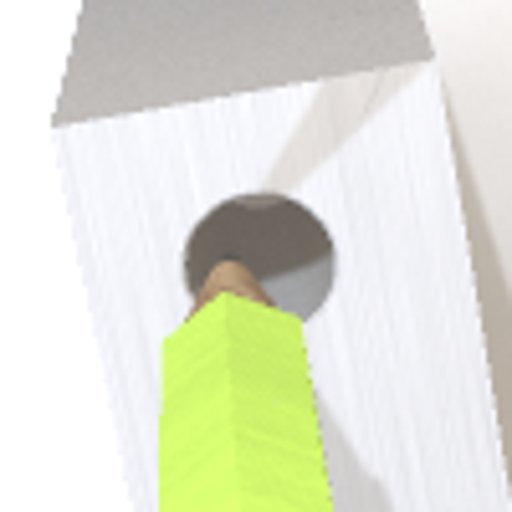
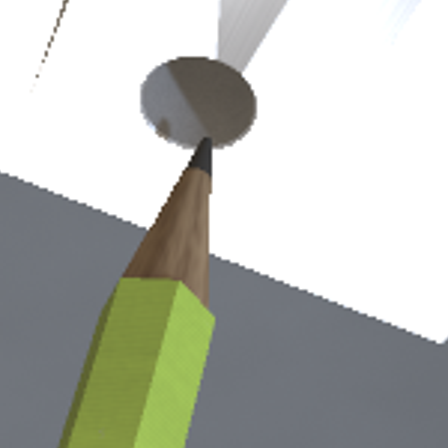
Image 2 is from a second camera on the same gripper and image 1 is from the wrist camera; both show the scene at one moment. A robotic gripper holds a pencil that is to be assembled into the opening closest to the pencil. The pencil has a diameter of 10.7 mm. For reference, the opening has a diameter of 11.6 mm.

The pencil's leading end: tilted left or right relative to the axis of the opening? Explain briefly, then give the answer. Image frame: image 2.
Leading end at [206, 140]
30 mm back along its center line: [143, 364]
If it were straight, that would be at [157, 362]
The difference has a component of 13.4 px left
At about 11.44 px/mm, that's 13.4 / 11.44 = 1.2 mm
Its tail end leans asin(1.2 / 30) = 2° that way, so its leading end points right
Answer: Right

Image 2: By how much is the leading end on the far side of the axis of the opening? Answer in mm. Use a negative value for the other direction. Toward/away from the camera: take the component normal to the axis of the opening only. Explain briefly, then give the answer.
Image 2: leading end at [206, 140], opening at [197, 105]
Image 1: leading end at [228, 257], opening at [260, 266]
Let g be the gap along the axis, d the offset away from image 2's camera, and s the offset to the right in image 2
s ≈ 1.7 mm
In image 2 it looks 3.3 mm out along the axis: 0.64 g + 0.77 d - 0.01 s = 3.3
In image 1 it looks -0.8 mm out along the axis: 0.34 g - 0.88 d + 0.33 s = -0.8
Solving: g = 2.3 mm, d = 2.4 mm
Answer: 2.4

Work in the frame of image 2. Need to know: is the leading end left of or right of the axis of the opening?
Right

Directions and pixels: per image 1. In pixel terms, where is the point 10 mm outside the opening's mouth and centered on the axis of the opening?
[262, 314]

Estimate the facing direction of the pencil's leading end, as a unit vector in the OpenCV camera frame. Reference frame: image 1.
[-0.05, -0.22, 0.97]

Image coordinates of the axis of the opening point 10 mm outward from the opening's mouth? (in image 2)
[182, 170]

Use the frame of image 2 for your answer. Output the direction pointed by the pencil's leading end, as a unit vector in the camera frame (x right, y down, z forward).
[0.24, -0.74, 0.63]

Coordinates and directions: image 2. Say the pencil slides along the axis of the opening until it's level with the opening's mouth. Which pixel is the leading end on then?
[209, 126]

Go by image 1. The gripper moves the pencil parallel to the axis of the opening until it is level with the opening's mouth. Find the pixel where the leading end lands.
[228, 247]
